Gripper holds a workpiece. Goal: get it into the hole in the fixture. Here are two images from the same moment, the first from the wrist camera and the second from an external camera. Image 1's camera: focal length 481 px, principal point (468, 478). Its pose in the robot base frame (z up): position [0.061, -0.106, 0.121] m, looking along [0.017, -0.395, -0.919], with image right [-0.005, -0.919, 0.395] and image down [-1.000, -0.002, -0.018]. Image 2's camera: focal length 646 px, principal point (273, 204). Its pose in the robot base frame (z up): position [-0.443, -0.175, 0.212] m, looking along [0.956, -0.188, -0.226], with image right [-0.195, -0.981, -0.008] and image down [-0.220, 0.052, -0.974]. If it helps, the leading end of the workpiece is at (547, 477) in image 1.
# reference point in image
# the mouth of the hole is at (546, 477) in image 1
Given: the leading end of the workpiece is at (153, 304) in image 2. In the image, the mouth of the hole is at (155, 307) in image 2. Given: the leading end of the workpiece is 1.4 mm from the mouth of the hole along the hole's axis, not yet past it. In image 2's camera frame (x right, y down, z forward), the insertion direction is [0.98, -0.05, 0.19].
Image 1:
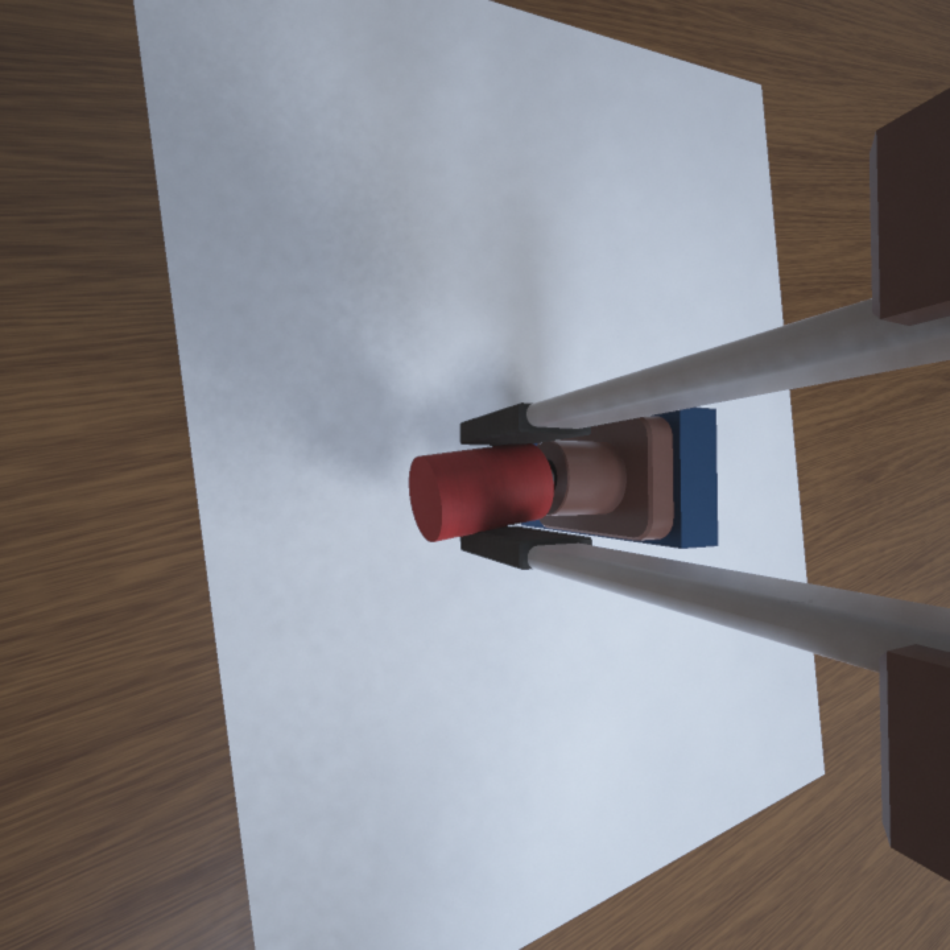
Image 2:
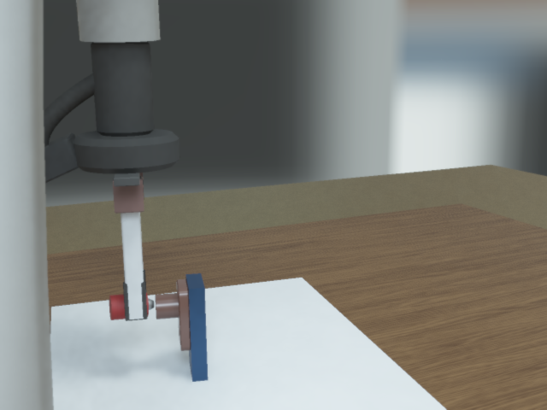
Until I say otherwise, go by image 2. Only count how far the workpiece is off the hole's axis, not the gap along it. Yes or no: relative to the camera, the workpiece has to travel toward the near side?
No

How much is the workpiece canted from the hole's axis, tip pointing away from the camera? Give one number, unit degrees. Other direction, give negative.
9

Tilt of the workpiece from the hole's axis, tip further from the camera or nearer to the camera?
further
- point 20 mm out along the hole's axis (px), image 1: (477, 477)
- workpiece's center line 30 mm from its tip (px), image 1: (442, 496)
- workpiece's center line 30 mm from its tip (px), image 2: (116, 307)
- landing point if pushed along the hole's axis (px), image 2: (155, 303)
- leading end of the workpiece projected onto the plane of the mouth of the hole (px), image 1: (551, 477)
